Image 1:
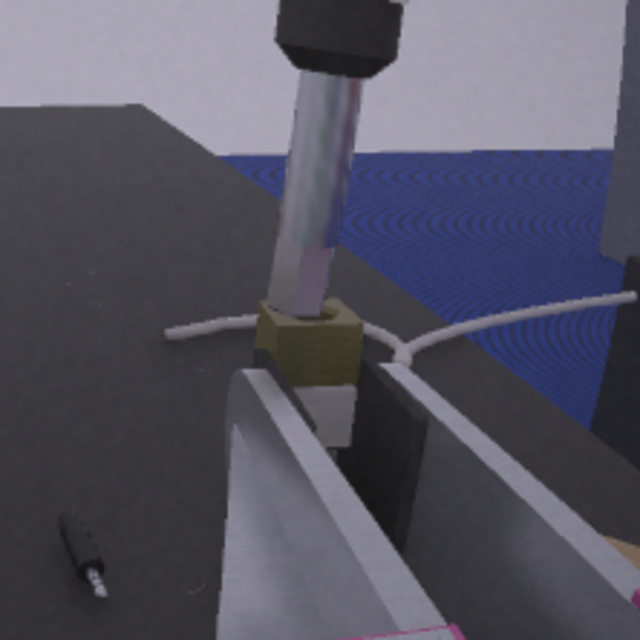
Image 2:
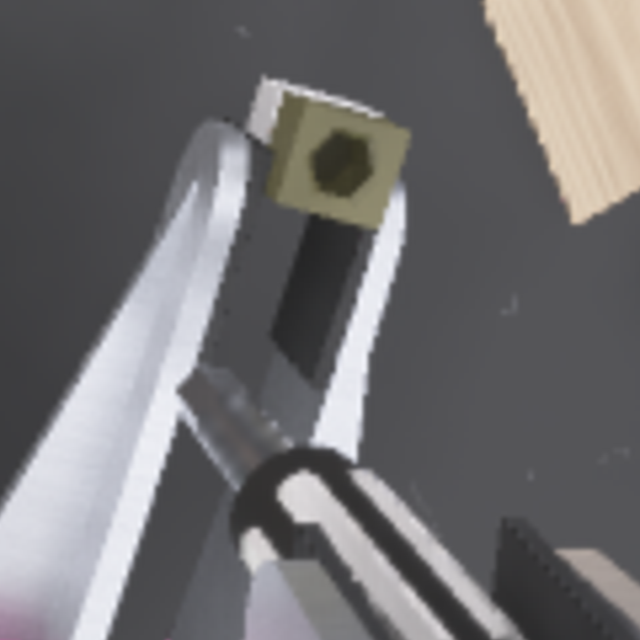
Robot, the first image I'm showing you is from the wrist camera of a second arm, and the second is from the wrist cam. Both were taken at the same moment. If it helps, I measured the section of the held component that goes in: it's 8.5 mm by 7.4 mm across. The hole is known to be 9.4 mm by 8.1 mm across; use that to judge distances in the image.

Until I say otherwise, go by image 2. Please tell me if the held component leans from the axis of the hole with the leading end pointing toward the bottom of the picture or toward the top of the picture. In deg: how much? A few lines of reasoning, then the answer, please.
Leading end at x=204, y=392
50 mm back along its center line: x=349, y=575
If it were straight, that would be at x=312, y=553
The difference has a component of 26.3 px toward the bottom of the picture
At about 9.01 px/mm, that's 26.3 / 9.01 = 2.9 mm
Its tail end leans asin(2.9 / 50) = 3° that way, so its leading end points toward the top of the picture
So: Up, 3 deg
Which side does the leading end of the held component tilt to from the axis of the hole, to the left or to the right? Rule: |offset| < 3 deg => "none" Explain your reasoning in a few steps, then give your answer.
Leading end at x=204, y=392
50 mm back along its center line: x=349, y=575
If it were straight, that would be at x=312, y=553
The difference has a component of 40.2 px to the right
At about 9.46 px/mm, that's 40.2 / 9.46 = 4.2 mm
Its tail end leans asin(4.2 / 50) = 5° that way, so its leading end points to the left
So: Left
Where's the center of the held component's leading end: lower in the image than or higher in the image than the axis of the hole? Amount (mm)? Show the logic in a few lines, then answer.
Leading end at x=204, y=392, hole at x=344, y=167
Gap along the axis ≈ 11.0 mm
Pushed straight in, it lands at x=187, y=365
Its miss has a component of 195.2 px toward the bottom of the picture
Scale that way ≈ 7.31 px/mm
Offset = 195.2 / 7.31 = 26.7 mm
So: Lower, 26.7 mm
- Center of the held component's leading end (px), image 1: x=294, y=309
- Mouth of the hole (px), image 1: x=310, y=311
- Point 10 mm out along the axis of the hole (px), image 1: x=314, y=256
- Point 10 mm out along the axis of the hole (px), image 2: x=367, y=183
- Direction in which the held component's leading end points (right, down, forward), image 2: [-0.14, -0.26, 0.96]
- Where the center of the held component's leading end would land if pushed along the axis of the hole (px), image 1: x=287, y=383
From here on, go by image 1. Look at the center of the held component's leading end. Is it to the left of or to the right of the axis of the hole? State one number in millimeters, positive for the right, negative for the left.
-2.5
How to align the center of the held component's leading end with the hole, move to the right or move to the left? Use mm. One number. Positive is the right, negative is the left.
2.5
